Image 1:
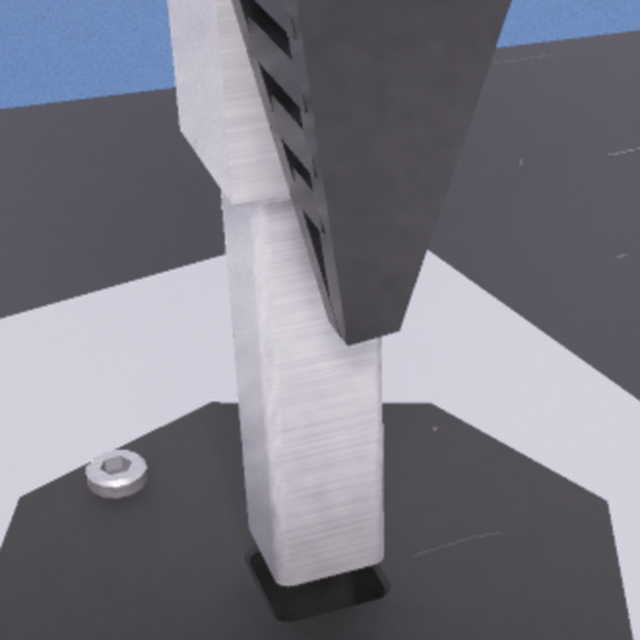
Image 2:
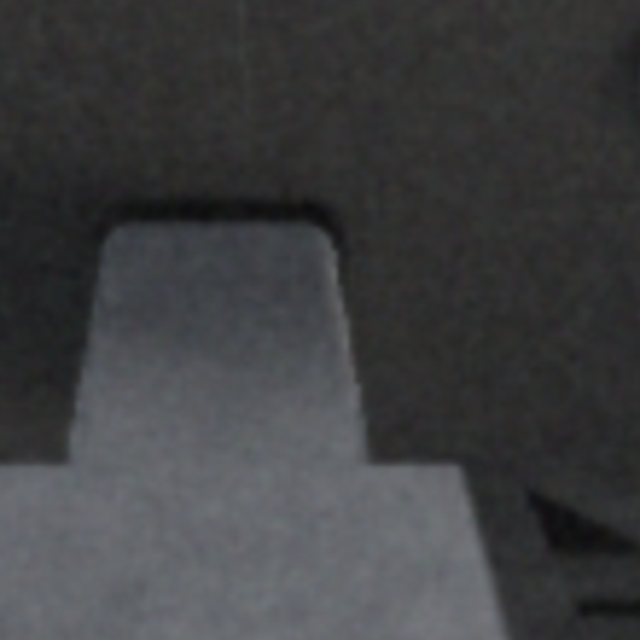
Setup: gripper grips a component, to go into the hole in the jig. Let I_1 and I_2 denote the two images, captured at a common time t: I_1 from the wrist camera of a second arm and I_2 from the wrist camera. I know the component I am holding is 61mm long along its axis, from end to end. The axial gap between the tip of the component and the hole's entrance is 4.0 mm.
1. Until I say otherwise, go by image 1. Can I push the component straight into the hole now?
Yes. It's lined up and straight, so push it straight in.

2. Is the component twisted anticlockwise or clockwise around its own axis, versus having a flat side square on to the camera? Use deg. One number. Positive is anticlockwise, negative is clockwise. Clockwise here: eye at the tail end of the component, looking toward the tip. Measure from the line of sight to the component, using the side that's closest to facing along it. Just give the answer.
17
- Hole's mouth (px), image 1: x=316, y=571
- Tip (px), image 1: x=315, y=540
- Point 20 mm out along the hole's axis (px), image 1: x=309, y=411
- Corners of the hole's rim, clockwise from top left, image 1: x=245, y=550, x=349, y=524, x=390, y=592, x=280, y=621
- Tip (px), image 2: x=217, y=337
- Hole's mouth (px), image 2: x=220, y=317
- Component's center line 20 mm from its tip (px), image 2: x=218, y=473
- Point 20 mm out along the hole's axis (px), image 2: x=220, y=443
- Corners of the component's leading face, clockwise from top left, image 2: x=102, y=224, x=333, y=224, x=332, y=451, x=103, y=451
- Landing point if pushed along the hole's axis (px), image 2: x=217, y=315
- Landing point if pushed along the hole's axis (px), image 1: x=316, y=570
